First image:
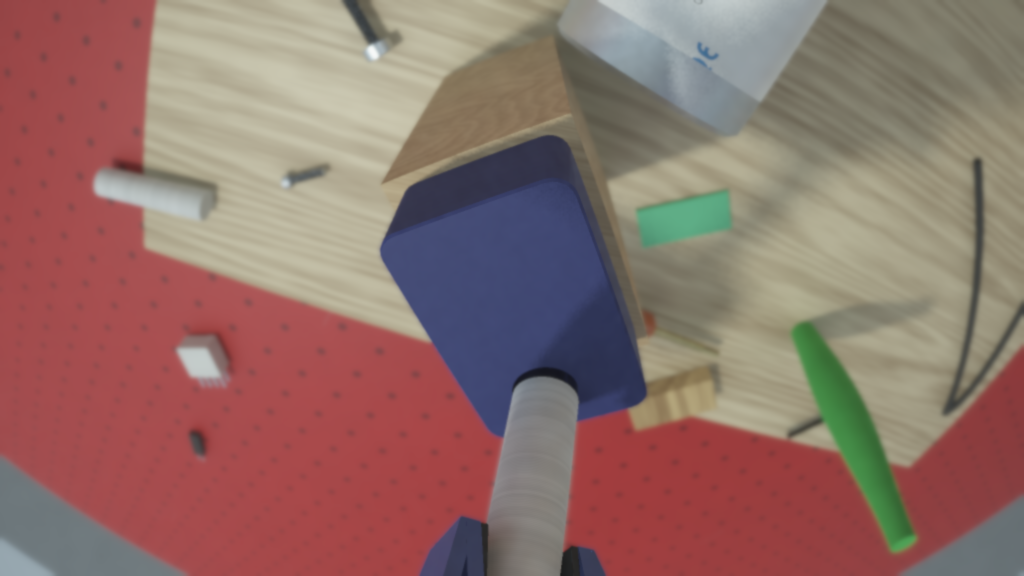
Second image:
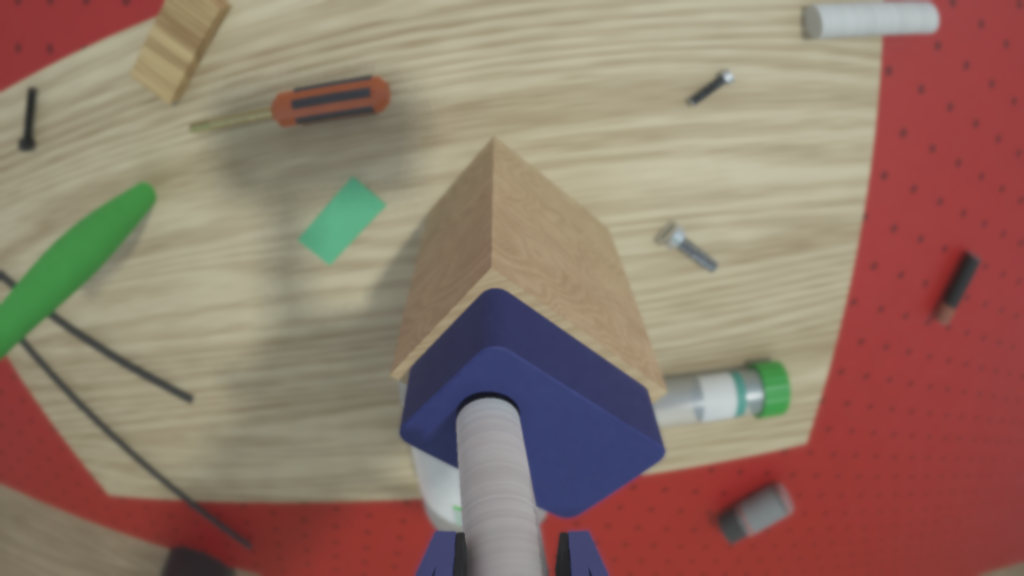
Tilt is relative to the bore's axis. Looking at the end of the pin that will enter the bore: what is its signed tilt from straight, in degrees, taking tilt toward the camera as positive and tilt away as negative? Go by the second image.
-5.4°
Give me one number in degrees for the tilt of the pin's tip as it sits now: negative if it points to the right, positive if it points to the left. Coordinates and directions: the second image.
+4.8°
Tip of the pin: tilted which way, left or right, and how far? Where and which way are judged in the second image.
4.8° to the left
